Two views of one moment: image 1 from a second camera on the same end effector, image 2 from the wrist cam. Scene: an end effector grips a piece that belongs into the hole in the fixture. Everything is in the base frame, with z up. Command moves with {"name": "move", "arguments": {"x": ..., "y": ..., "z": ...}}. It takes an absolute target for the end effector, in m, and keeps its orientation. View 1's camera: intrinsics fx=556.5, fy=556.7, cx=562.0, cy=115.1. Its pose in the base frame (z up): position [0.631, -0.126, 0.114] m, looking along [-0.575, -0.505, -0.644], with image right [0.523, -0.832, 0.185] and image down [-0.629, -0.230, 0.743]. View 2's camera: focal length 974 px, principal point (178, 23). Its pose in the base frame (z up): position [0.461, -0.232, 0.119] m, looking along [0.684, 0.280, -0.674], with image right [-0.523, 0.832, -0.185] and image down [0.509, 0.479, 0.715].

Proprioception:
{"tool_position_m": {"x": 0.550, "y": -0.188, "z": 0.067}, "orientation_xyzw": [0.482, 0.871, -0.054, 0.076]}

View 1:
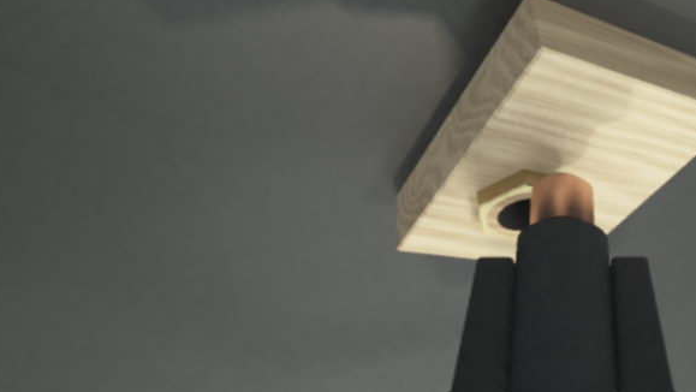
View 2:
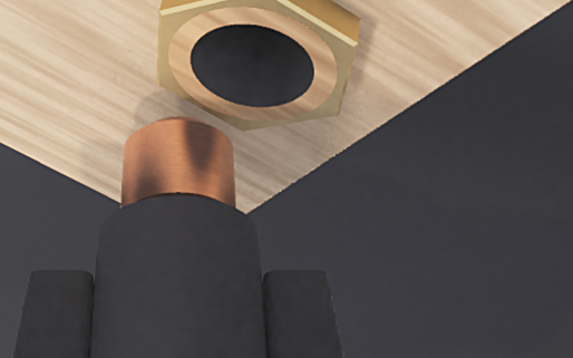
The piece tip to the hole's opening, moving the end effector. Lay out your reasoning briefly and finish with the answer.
Now at {"x": 0.550, "y": -0.188, "z": 0.067}
Move by {"x": -0.016, "y": 0.000, "z": -0.002}
x: 0.550 - 0.016 = 0.534
y: -0.188 + 0.000 = -0.188
z: 0.067 - 0.002 = 0.065
Answer: {"name": "move", "arguments": {"x": 0.534, "y": -0.188, "z": 0.065}}
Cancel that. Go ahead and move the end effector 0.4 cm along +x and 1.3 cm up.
{"name": "move", "arguments": {"x": 0.554, "y": -0.188, "z": 0.080}}
